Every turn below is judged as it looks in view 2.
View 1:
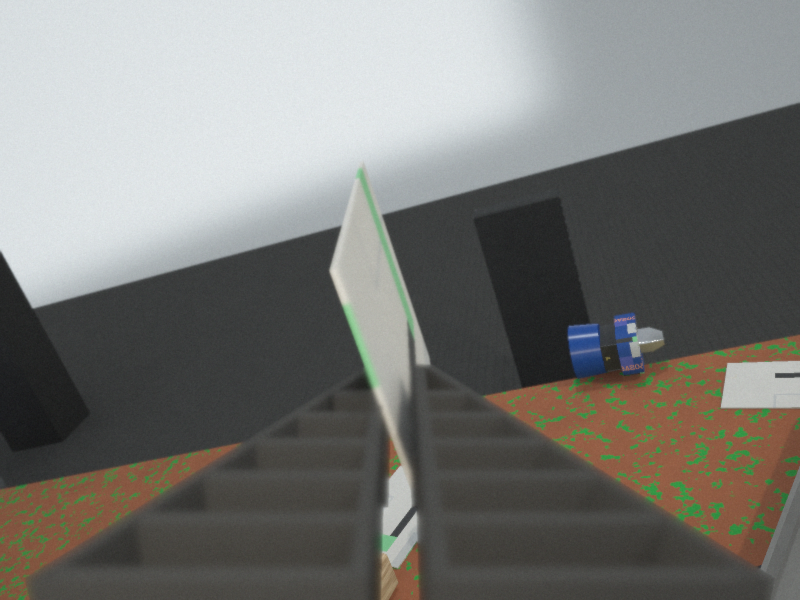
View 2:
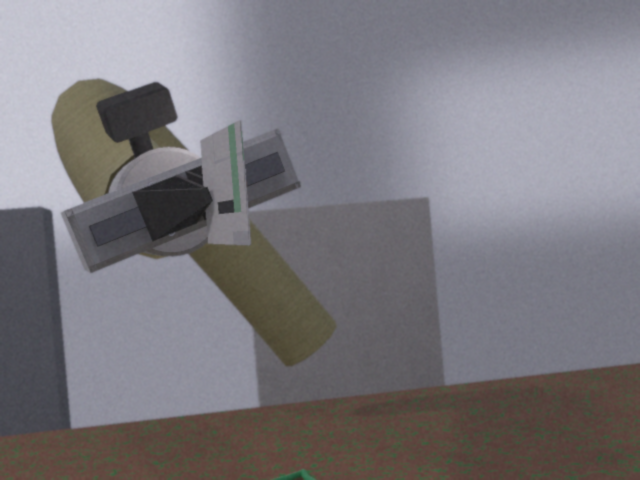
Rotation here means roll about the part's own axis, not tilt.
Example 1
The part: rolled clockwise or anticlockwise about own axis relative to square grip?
Clockwise

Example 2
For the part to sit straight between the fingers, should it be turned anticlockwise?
Yes

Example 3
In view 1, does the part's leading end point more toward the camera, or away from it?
Away
